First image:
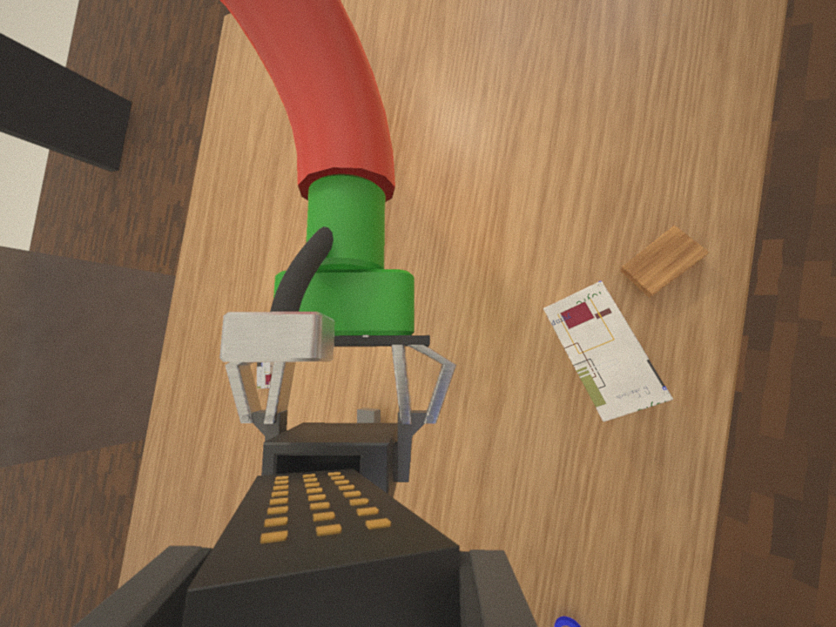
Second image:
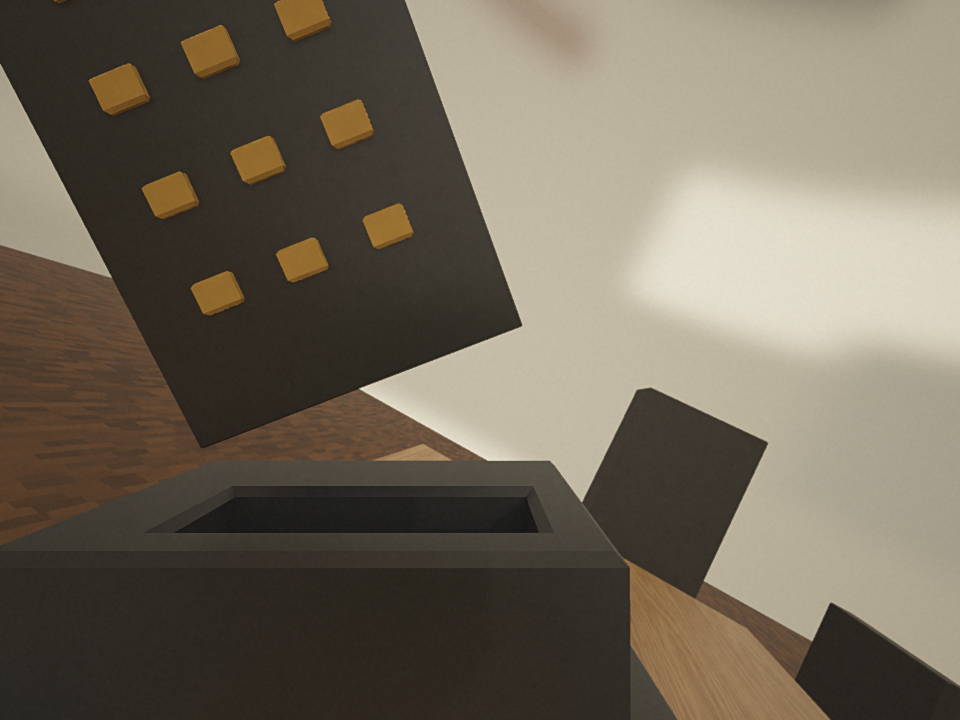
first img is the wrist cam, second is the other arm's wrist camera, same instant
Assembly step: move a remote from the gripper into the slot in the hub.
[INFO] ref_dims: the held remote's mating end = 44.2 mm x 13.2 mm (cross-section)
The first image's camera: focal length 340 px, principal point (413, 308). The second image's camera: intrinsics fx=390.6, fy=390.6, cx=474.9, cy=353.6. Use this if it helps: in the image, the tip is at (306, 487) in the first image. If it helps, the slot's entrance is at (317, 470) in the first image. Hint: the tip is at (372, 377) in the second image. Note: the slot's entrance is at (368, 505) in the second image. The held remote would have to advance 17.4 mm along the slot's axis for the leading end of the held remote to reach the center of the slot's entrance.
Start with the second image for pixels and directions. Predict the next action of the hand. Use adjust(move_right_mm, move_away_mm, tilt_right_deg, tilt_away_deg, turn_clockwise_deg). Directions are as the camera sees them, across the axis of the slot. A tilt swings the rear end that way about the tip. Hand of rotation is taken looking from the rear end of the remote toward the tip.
adjust(-0.5, -2.5, 23, 4, 0)

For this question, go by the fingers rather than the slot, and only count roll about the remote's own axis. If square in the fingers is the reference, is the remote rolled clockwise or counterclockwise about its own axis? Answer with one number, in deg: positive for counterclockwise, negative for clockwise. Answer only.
+2
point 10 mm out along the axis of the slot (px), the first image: (311, 476)
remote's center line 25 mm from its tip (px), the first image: (308, 497)
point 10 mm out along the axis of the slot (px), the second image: (368, 432)
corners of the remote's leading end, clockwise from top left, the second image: (201, 449), (255, 417), (510, 319), (523, 326)
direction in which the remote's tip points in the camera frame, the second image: [0.36, 0.92, 0.15]
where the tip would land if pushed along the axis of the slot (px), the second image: (372, 499)
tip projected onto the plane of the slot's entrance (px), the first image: (317, 475)
